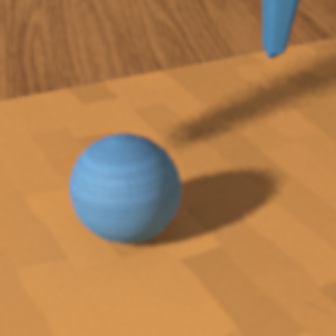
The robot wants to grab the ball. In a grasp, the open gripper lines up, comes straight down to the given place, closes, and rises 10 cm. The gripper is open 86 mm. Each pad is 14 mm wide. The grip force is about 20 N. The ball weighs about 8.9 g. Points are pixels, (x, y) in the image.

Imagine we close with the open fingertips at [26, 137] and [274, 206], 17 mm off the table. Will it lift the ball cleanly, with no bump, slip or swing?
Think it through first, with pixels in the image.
Way in: clear.
The fingers overlap it by 13 mm from their tips.
Width at the pads: 28 mm
Once gripped, the pads press on it about 15° from head-on.
Weight: about 8.9 g
Center of mass: [126, 188], 8 mm horizontally from the middle of where it's gripped
The pads can hold that.
Answer: Yes.
